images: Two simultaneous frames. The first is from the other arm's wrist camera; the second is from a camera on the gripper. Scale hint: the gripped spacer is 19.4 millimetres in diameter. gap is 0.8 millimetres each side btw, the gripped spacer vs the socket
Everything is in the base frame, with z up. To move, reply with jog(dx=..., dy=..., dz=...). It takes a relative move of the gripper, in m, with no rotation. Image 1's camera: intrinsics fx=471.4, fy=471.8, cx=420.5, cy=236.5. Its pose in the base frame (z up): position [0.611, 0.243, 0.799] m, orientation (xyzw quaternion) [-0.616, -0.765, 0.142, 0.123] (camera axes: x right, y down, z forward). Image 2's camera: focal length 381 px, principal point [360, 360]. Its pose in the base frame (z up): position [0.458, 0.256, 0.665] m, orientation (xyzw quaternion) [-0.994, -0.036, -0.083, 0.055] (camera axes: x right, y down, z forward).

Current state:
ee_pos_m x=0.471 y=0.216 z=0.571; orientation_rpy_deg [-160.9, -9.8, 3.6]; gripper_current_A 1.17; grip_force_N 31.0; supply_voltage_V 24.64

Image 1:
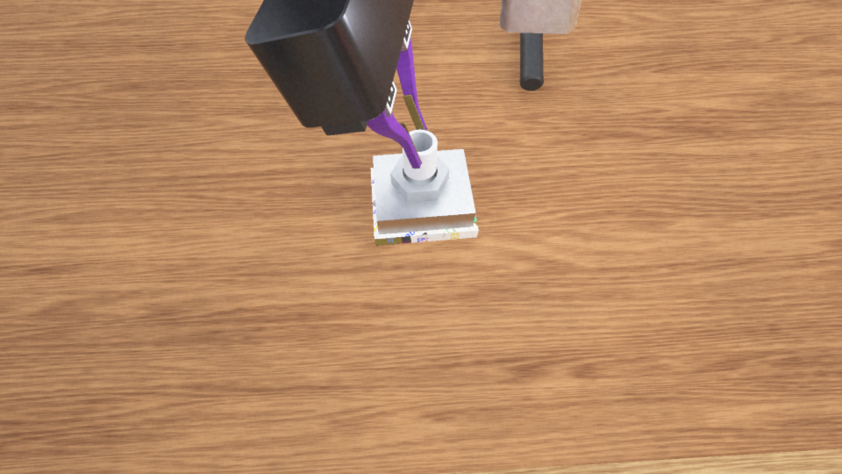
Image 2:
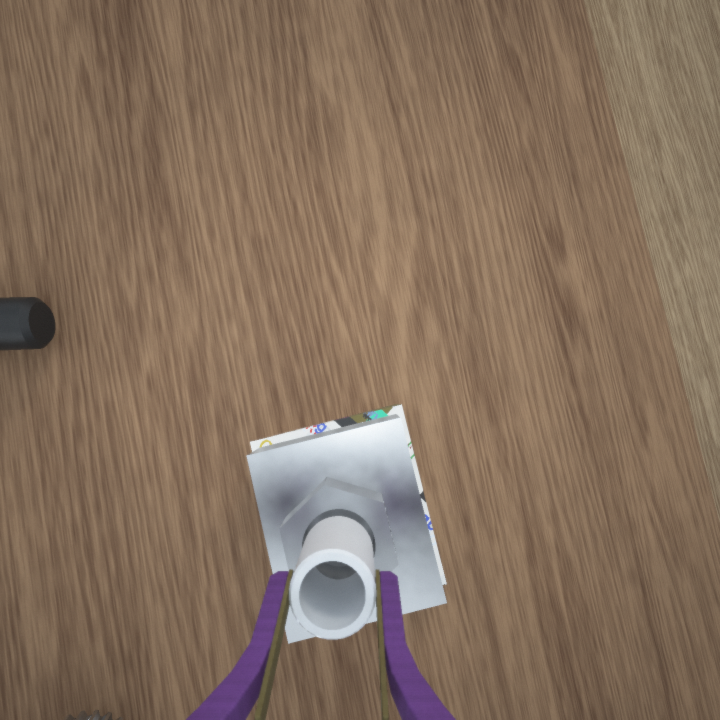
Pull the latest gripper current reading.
1.17 A
